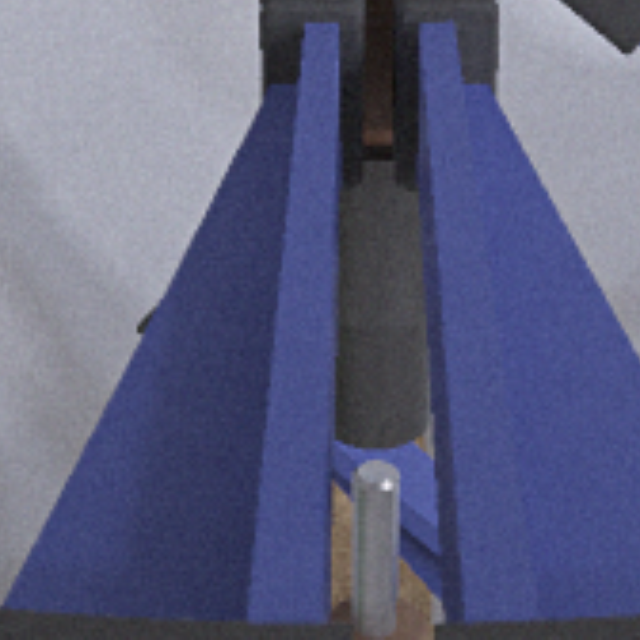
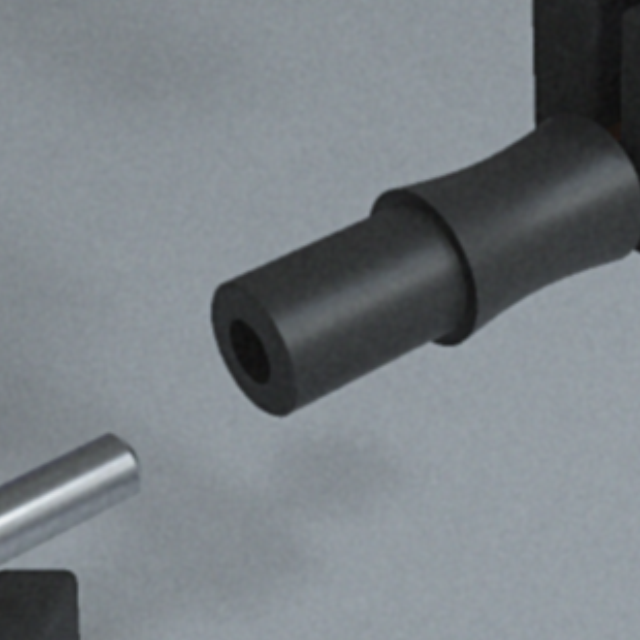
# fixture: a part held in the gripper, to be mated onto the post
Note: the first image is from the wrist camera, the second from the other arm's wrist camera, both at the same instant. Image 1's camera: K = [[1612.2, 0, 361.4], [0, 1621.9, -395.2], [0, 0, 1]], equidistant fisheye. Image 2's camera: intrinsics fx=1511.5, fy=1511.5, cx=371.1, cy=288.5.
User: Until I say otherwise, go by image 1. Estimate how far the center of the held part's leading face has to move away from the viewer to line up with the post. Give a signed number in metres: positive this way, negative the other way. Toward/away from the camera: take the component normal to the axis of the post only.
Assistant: 0.004

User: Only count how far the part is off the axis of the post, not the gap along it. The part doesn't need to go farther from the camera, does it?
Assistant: Yes, it does.

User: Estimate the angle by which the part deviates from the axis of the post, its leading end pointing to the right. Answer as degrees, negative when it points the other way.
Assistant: 0
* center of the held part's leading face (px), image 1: (375, 417)
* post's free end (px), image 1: (375, 471)
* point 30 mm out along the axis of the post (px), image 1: (377, 247)
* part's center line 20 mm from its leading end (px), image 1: (376, 259)
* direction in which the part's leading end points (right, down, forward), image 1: [0.00, 0.98, 0.20]
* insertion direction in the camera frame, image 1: [0.00, 0.98, 0.20]
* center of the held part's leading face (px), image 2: (249, 351)
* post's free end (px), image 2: (129, 460)
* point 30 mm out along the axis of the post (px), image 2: (442, 301)
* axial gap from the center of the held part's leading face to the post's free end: 0.011 m
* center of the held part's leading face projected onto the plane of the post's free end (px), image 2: (119, 414)
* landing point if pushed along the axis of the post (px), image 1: (375, 496)
